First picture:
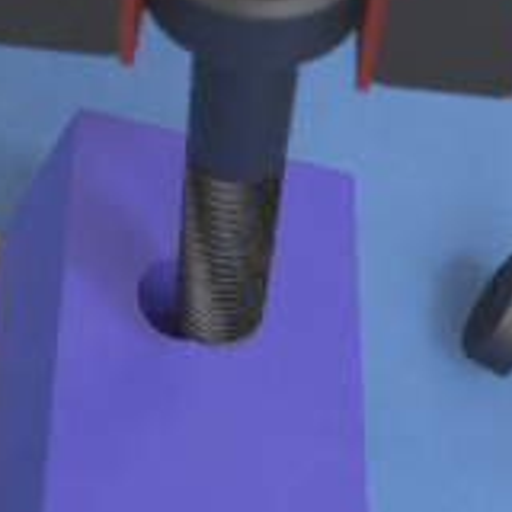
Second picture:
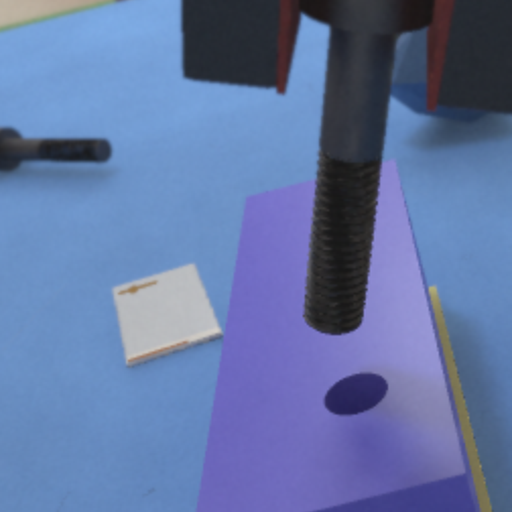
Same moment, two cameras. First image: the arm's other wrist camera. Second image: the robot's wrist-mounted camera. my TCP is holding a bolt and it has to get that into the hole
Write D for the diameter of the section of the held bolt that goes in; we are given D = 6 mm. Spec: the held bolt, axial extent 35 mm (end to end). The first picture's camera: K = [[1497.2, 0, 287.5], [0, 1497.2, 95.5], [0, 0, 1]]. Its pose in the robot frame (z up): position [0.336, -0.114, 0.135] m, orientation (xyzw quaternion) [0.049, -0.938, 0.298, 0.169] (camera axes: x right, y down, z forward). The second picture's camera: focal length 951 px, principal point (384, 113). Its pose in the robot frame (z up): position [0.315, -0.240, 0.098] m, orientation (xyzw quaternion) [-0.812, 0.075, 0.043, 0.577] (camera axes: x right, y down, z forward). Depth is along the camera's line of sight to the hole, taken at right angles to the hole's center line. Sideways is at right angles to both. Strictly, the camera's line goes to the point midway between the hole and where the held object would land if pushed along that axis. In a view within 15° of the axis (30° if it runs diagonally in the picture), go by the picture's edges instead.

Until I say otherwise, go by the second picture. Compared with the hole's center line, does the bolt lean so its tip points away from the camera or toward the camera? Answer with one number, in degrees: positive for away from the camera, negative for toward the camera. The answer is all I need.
8

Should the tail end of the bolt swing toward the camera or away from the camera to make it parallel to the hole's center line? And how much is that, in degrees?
Away, 8 degrees

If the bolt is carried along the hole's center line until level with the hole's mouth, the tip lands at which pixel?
(349, 371)

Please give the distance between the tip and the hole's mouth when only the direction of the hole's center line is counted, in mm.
6.3 mm

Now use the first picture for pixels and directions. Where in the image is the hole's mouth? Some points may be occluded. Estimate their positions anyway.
(179, 299)

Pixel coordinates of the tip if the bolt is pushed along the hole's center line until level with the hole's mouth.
(183, 349)

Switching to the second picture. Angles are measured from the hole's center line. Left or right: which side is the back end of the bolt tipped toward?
Right

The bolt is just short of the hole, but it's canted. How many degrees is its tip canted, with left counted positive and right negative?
+19°

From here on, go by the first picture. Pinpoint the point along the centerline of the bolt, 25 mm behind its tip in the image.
(245, 64)

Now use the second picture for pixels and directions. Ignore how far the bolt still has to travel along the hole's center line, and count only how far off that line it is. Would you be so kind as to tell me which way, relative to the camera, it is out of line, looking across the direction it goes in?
Away from the camera

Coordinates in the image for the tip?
(333, 317)

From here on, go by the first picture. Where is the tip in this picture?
(219, 311)

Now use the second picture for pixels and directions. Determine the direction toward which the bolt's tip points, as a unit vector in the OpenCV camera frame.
[-0.11, 0.91, 0.39]

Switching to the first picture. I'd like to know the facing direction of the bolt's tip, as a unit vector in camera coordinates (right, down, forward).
[-0.09, 0.64, 0.76]

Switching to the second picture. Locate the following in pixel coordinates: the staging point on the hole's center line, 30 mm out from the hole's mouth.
(269, 105)

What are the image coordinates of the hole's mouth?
(355, 393)

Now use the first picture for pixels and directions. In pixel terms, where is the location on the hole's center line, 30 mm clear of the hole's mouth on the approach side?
(375, 72)

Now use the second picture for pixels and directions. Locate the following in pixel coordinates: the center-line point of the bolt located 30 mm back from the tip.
(364, 23)

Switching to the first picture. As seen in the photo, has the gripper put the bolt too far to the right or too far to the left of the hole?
It has put it too far to the right.

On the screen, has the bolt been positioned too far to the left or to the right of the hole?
It has been positioned too far to the right.
